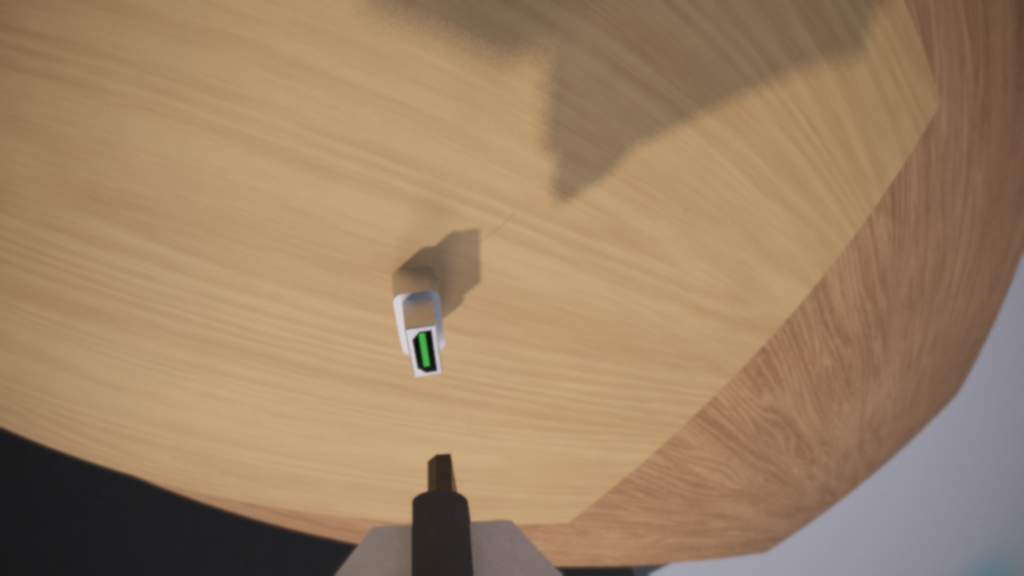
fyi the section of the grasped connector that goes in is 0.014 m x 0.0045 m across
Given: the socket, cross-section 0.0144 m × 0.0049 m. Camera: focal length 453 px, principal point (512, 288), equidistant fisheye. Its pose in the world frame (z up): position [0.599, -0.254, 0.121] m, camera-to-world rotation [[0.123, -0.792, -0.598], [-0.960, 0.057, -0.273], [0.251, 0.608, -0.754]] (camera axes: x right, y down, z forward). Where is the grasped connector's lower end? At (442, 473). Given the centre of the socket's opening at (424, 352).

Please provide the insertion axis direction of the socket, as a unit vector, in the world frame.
[0.00, 0.00, -1.00]
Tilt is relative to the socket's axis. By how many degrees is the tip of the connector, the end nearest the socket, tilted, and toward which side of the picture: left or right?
8° to the right
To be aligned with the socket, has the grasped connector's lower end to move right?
Yes
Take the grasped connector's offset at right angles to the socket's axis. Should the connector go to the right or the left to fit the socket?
It should go to the right.
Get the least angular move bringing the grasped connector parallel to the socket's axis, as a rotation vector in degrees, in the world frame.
[8, -4, 0]
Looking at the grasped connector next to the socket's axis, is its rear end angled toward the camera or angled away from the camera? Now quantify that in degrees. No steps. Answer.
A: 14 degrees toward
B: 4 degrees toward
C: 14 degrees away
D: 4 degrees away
B
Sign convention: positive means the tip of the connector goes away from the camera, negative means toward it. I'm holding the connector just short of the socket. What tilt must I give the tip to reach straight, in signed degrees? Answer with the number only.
-4
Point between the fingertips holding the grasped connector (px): (443, 529)
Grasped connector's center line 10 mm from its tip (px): (443, 519)
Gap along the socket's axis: 32.6 mm
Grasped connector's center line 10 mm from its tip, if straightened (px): (452, 520)
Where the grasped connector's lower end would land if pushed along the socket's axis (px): (421, 353)
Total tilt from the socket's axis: 9 degrees
